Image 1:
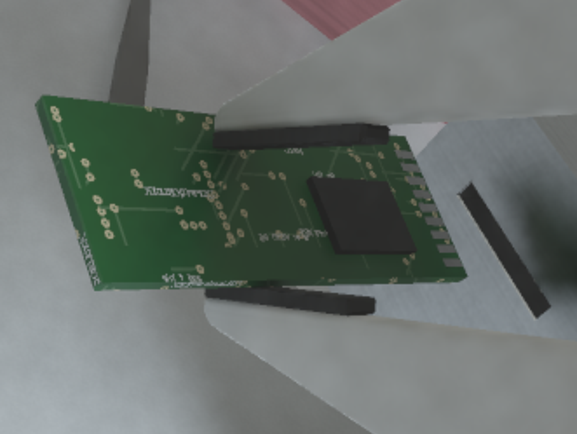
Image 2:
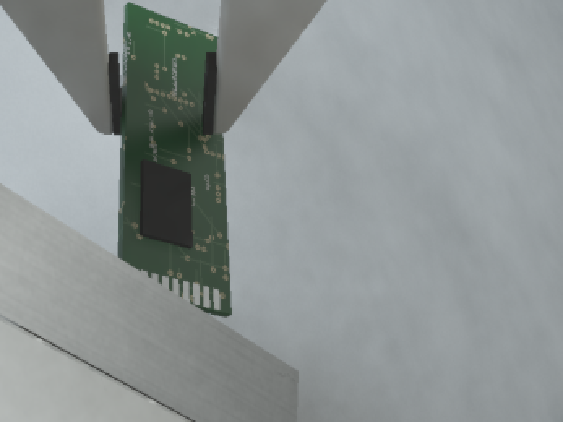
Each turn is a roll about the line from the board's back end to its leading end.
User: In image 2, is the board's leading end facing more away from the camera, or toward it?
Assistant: toward
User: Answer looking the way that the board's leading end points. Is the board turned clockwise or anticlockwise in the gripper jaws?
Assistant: anticlockwise
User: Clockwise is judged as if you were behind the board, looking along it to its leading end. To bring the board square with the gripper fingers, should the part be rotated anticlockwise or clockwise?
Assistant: clockwise
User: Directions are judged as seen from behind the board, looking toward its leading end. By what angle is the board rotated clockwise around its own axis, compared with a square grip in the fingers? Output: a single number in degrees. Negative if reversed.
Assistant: -32
